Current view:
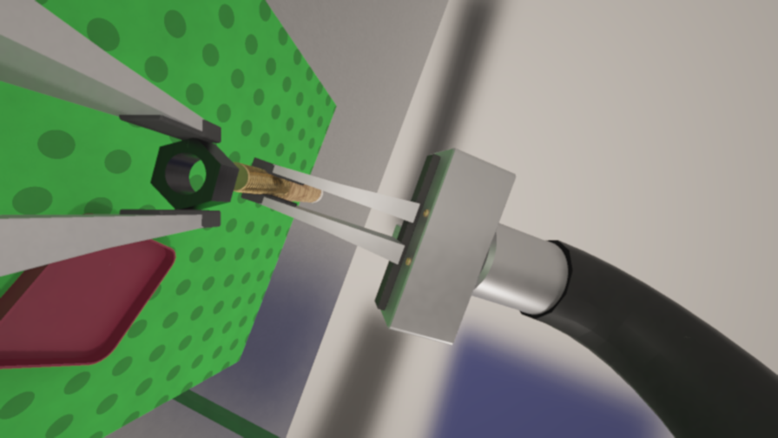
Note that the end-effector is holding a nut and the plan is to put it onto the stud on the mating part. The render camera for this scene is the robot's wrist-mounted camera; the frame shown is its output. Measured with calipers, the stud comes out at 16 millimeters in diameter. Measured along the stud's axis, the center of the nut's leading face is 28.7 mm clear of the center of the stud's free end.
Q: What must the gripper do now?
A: Shift the nut 2.8 mm up in the image and 3.9 mm farther from the camera. Then slide it straight on.
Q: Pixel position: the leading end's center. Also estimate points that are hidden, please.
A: (207, 177)
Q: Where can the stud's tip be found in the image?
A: (234, 176)
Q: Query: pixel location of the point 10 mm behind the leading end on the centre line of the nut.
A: (191, 174)
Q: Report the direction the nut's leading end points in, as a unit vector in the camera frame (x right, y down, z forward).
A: [0.04, -0.02, 1.00]
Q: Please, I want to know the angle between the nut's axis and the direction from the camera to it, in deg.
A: 34
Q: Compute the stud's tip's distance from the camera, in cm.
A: 18.2 cm
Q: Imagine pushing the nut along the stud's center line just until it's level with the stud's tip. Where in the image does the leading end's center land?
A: (241, 183)
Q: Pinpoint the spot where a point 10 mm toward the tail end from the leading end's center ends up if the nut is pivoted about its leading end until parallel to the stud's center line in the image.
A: (192, 175)
